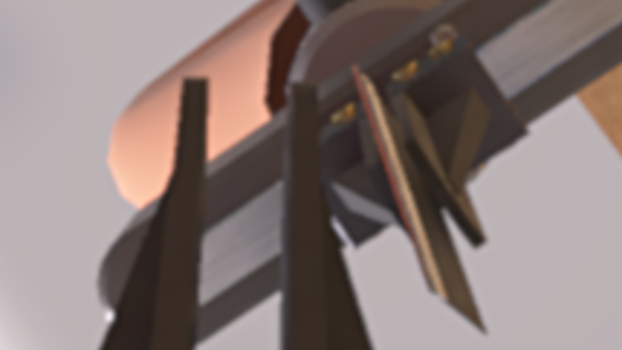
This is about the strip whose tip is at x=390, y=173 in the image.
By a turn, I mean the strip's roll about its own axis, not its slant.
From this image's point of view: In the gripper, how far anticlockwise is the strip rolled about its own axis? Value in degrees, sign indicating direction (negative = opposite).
-13

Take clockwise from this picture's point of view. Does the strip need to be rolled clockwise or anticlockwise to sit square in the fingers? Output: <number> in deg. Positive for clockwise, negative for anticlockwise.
-13

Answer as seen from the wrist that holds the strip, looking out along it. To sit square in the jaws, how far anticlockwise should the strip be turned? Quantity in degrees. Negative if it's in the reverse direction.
-13

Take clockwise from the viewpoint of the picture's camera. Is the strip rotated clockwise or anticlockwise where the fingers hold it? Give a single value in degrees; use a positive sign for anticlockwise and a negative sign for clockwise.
-13
